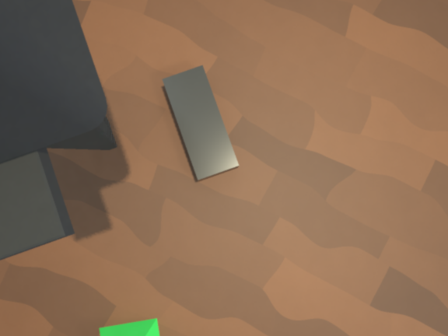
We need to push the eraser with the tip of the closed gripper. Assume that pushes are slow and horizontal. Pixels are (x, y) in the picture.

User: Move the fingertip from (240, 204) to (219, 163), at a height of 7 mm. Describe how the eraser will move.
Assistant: It slides along with almost no turn.
